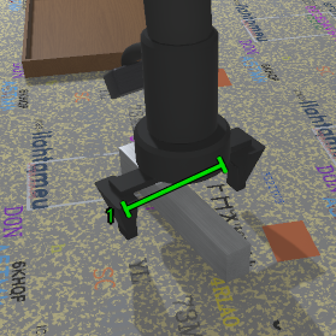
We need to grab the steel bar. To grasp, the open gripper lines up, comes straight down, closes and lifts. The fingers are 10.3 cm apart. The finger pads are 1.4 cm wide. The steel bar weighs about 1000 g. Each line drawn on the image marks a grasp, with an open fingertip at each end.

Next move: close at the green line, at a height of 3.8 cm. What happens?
The fingers miss it, and close on air.
